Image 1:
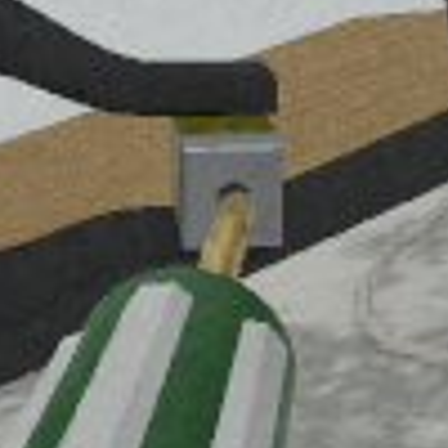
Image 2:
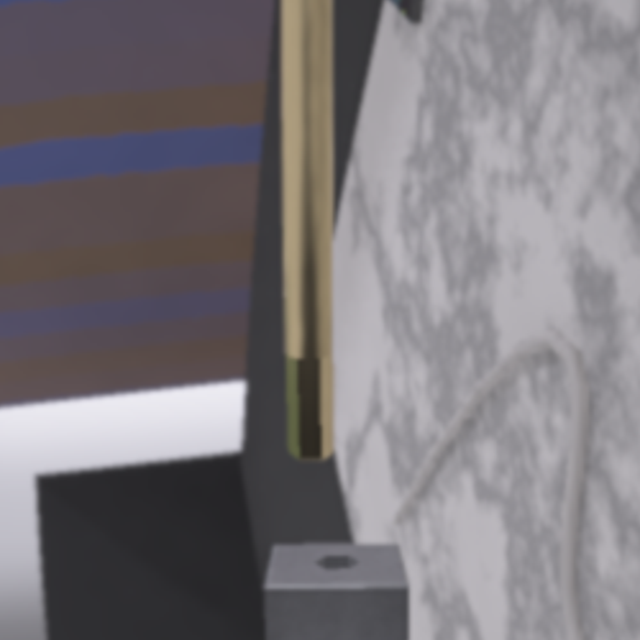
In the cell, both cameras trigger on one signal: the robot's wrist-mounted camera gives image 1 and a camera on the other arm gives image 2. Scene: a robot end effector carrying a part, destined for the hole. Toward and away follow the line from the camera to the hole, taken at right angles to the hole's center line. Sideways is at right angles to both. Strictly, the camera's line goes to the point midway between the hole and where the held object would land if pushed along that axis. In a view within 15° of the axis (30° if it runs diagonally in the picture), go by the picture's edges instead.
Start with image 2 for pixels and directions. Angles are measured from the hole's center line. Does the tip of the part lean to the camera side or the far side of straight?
It leans to the far side, by 12°.
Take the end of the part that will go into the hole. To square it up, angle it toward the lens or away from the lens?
Toward the lens
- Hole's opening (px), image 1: (233, 198)
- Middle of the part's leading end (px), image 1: (238, 206)
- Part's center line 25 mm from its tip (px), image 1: (215, 277)
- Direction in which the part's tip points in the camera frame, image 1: [0.19, -0.19, 0.96]
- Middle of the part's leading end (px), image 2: (311, 454)
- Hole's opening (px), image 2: (336, 562)
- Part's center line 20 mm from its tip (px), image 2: (308, 243)
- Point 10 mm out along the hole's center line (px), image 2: (335, 463)
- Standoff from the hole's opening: 11 mm
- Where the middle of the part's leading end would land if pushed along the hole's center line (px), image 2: (313, 564)
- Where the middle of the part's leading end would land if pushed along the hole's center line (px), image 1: (228, 181)
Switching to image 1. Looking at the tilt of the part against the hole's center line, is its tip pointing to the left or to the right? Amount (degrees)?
Right, 11 degrees
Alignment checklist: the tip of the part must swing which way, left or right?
left
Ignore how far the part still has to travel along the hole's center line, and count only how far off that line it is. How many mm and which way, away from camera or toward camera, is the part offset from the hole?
2 mm toward the camera.
